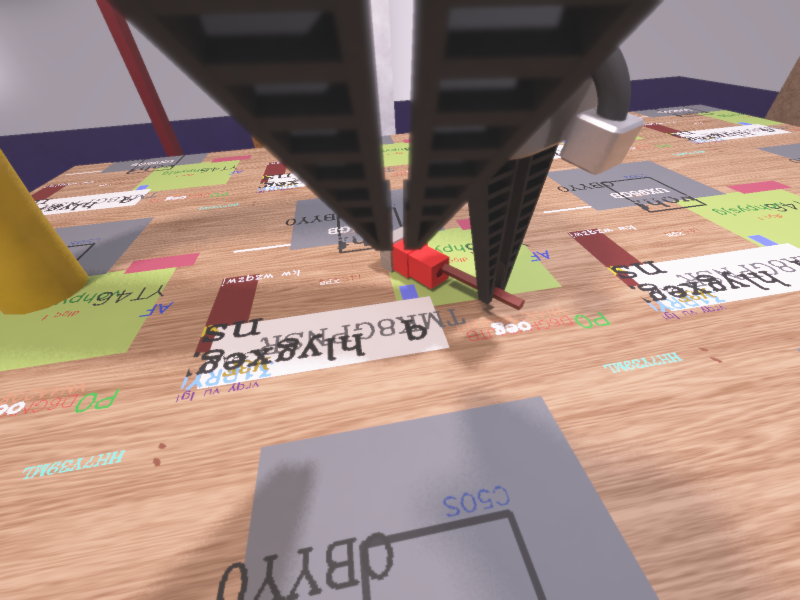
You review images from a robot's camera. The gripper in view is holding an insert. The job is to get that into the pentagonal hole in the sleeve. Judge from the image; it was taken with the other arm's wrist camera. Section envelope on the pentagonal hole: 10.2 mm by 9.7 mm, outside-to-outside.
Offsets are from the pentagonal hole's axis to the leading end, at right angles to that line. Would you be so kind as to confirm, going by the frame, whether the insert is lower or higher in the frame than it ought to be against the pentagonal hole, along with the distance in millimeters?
Higher, 6.2 mm
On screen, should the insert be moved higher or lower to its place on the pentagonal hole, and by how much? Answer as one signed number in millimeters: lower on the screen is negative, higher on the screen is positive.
-6.2 mm
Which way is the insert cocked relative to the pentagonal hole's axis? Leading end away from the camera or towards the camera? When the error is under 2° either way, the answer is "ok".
towards
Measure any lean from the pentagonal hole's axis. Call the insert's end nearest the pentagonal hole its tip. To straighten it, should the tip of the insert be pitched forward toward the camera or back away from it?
The tip should be pitched back away from the camera.
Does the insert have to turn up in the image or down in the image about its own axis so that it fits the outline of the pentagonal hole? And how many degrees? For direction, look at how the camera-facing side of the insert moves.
Can't tell exactly from this view: probably between 10° up and 31° down. A closer look or another angle would help.
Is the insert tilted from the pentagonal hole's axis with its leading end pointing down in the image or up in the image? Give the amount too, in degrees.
down, 2°
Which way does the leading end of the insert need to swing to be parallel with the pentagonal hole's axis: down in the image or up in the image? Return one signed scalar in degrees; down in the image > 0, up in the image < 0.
-2
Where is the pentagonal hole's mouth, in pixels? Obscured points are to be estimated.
(440, 273)
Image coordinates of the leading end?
(445, 268)
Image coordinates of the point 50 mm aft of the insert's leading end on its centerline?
(491, 290)
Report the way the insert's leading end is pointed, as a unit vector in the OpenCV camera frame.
[-0.71, -0.43, 0.56]
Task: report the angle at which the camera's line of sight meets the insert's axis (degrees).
60°
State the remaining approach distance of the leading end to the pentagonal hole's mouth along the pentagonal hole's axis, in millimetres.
2.5 mm
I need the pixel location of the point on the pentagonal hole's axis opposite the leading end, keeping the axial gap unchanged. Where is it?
(442, 274)
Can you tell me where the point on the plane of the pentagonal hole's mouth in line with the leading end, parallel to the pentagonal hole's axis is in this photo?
(443, 266)
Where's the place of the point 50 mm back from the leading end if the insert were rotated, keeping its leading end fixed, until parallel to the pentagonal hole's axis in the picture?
(489, 291)
